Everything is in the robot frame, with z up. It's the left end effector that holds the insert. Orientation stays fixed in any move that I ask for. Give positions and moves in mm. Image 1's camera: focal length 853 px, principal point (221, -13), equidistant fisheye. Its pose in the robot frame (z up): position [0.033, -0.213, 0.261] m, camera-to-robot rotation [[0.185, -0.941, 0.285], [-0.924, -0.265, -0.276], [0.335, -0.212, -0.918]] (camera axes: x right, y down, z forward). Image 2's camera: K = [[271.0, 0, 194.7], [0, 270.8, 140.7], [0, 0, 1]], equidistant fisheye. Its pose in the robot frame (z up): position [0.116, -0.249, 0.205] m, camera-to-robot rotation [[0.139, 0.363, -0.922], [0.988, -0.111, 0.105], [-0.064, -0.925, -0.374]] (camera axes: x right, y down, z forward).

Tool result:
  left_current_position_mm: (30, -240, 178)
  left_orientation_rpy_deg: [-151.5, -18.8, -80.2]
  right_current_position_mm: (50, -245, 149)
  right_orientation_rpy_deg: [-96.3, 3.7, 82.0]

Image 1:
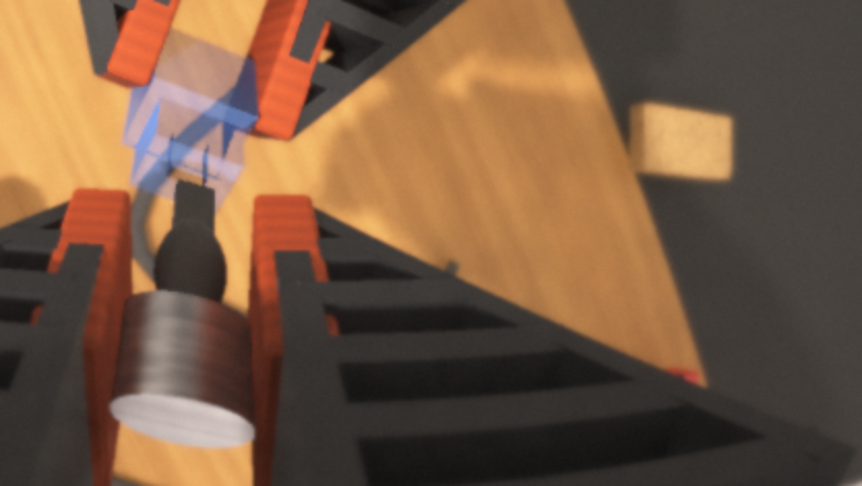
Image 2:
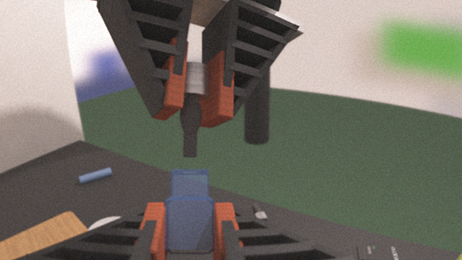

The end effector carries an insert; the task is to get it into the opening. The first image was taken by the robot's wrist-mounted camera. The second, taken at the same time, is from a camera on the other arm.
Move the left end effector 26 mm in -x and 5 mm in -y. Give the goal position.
(4, -245, 178)
